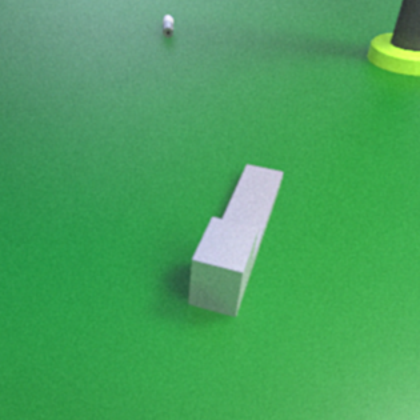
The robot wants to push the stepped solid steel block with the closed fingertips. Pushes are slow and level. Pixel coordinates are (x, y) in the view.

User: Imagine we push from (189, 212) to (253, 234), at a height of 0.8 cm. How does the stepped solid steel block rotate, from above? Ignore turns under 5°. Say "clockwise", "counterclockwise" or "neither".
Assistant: clockwise
